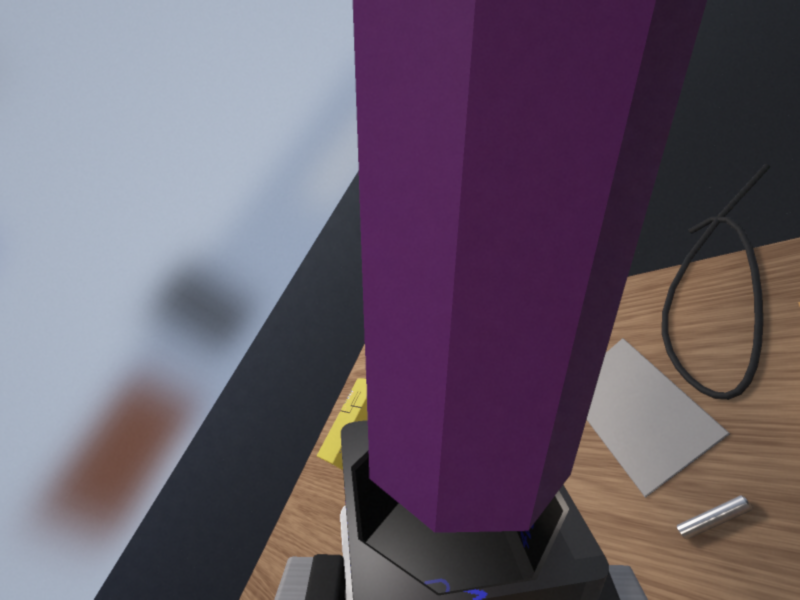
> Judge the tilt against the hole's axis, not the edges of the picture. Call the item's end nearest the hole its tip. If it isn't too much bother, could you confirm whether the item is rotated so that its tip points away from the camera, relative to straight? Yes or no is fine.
Yes

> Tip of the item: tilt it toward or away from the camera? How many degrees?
Toward, 2°

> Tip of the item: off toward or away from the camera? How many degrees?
Away, 2°

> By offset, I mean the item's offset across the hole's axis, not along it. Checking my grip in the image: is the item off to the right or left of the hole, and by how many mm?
Right, 1.1 mm

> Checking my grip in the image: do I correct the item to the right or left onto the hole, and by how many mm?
Left, 1.1 mm

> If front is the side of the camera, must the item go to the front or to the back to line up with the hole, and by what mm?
To the front, 3.0 mm.

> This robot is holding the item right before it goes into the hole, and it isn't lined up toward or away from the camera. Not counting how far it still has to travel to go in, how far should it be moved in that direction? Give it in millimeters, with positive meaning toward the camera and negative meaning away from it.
+3.0 mm
